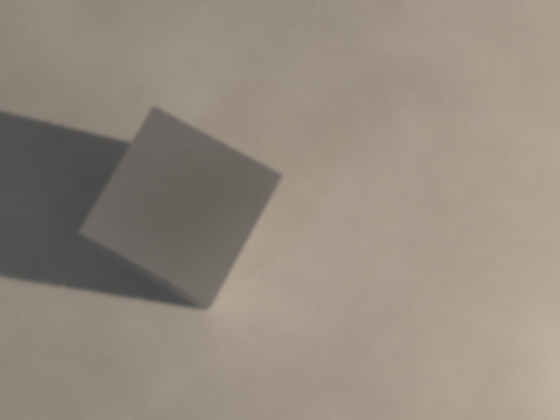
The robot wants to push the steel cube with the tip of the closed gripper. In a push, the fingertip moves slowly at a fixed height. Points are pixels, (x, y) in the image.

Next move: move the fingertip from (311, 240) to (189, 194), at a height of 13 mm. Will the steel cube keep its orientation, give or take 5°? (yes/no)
no
